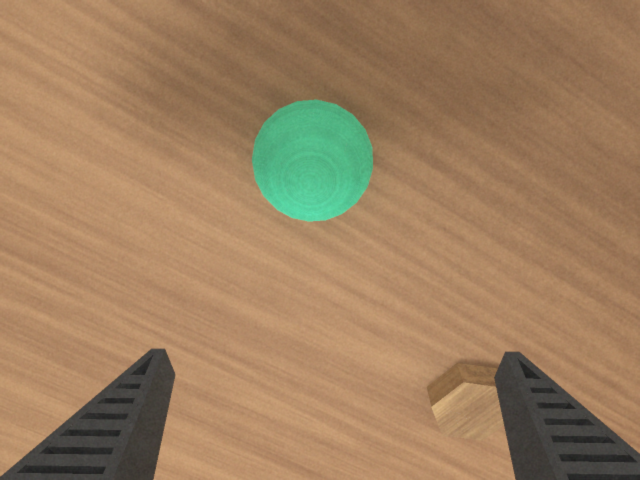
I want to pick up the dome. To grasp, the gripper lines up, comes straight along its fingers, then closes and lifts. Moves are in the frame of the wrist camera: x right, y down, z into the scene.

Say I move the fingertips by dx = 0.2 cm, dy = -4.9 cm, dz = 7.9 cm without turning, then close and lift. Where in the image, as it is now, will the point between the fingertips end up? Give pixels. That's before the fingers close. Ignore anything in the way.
(333, 206)

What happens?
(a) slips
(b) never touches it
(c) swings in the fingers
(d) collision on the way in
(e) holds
a
